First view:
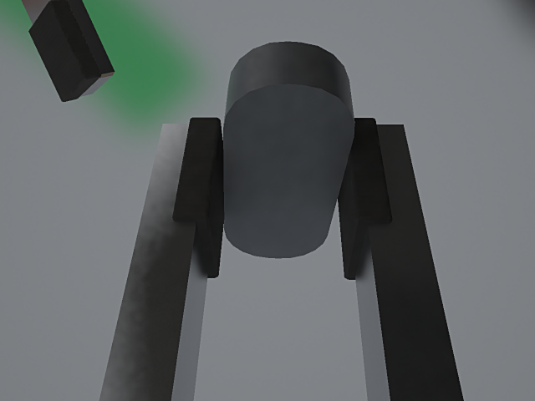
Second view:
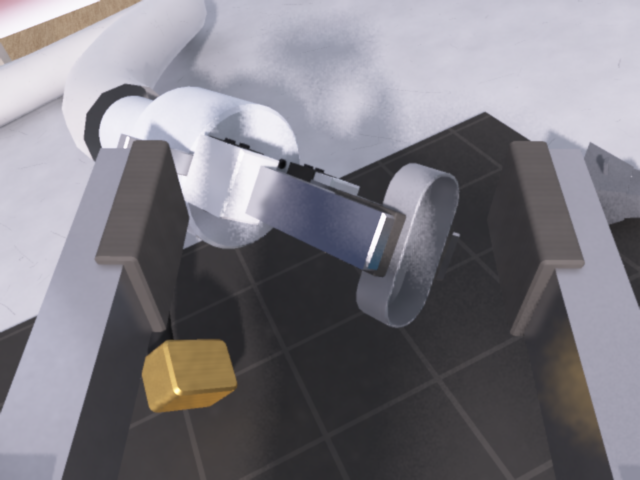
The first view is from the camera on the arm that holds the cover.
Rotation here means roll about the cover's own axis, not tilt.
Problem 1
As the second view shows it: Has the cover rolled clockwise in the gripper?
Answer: No
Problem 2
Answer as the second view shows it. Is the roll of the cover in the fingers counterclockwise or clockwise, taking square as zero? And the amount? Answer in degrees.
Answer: 5° counterclockwise
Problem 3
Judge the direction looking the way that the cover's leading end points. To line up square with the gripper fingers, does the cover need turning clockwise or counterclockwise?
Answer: Counterclockwise
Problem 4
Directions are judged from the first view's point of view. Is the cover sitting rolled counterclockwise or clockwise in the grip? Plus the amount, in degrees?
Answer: 5° clockwise
